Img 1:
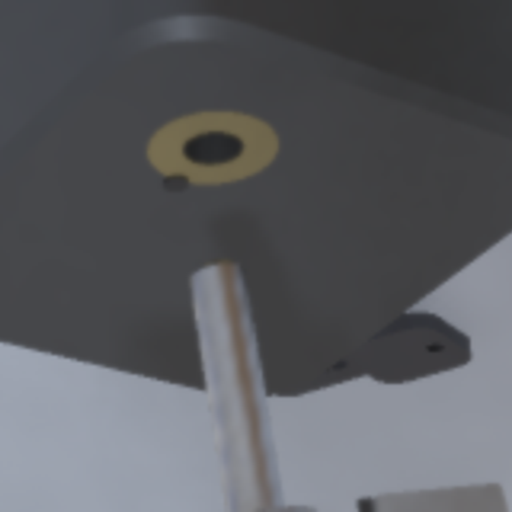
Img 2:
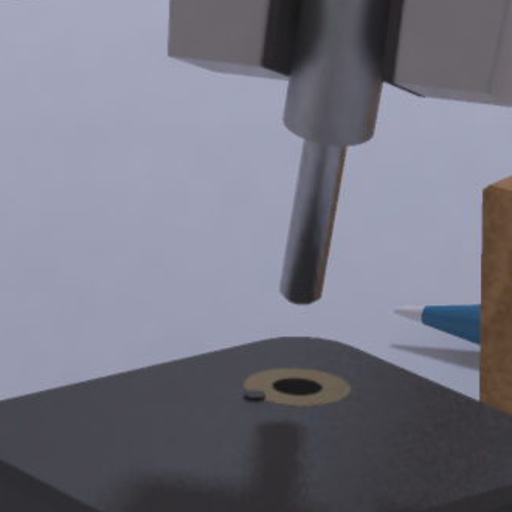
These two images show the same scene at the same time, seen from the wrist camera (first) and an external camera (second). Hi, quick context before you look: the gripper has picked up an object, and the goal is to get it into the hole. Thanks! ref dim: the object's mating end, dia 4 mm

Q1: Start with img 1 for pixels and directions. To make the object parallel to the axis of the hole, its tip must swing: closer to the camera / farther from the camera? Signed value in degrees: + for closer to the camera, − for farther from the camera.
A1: -9
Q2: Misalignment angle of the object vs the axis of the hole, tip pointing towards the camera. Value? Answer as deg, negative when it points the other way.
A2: 9
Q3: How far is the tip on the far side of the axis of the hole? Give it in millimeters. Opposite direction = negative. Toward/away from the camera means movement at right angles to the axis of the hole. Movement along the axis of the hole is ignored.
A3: 1
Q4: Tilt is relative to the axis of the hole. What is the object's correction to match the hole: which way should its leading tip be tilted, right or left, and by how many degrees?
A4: Right, 8 degrees
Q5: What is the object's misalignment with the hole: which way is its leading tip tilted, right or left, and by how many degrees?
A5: Left, 8 degrees
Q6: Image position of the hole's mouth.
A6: (213,148)
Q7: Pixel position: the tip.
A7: (215,266)
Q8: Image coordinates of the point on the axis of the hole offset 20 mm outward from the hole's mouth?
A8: (220,405)
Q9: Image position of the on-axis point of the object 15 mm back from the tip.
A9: (251,481)
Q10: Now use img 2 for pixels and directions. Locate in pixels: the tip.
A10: (299,297)
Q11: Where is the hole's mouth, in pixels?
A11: (297,387)
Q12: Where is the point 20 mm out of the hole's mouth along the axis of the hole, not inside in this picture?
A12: (309,183)
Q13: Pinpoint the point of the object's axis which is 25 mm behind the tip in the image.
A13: (340,55)
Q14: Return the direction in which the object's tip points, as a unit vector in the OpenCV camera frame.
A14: [-0.19, 0.89, 0.42]
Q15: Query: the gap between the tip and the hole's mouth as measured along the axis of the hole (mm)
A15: 9 mm
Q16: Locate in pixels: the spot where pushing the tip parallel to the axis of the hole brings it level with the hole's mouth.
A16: (293,390)
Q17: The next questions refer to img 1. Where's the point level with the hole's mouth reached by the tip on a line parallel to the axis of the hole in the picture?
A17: (212,155)
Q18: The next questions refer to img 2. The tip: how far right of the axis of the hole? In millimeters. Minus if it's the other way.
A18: 0
